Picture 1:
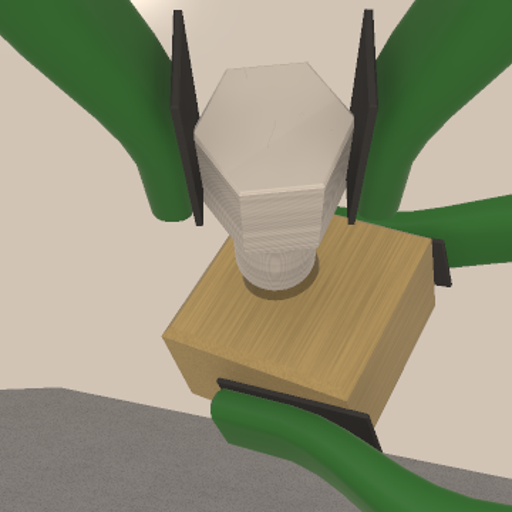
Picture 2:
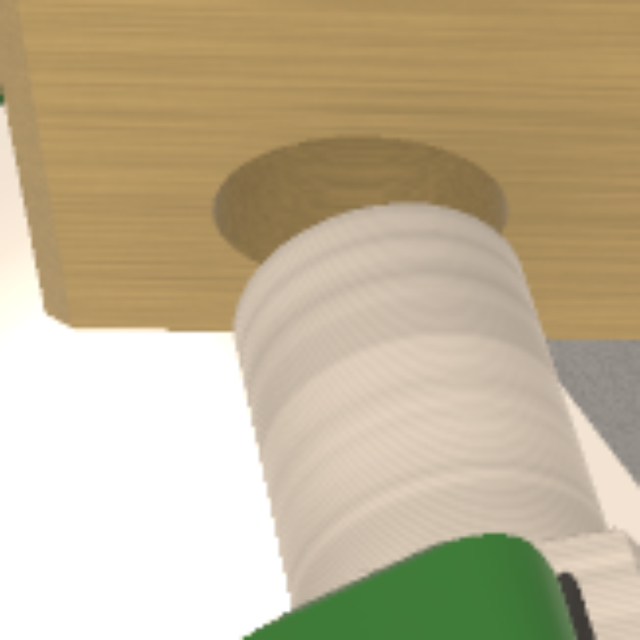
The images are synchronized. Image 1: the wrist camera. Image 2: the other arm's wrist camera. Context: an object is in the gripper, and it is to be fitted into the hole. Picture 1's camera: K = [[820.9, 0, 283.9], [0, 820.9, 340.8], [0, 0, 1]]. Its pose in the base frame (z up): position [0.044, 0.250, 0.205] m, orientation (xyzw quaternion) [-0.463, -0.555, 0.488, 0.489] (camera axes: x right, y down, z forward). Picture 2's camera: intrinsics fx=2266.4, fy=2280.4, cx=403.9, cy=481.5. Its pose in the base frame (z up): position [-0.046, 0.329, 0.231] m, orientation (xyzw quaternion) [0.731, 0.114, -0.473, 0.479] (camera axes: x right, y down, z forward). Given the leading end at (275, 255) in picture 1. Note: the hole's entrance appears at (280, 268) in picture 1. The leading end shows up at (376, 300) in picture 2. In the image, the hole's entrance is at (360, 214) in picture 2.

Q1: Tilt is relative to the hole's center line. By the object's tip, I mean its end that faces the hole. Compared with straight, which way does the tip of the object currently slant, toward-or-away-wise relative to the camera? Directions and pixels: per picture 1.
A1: Away from the camera
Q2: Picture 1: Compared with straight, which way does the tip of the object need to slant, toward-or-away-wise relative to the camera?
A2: Toward the camera
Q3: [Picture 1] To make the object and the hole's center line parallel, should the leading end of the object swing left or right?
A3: right
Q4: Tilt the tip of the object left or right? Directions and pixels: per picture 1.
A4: Right
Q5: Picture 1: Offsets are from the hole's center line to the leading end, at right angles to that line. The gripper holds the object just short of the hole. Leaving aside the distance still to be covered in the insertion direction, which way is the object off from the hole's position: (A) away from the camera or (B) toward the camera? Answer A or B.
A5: B
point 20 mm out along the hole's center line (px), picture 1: (261, 204)
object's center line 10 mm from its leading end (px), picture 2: (412, 432)
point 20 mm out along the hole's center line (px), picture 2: (360, 541)
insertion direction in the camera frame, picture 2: [-0.01, -0.92, 0.39]
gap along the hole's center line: 5.7 mm
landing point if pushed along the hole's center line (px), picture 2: (376, 211)
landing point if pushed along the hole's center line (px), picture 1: (280, 272)
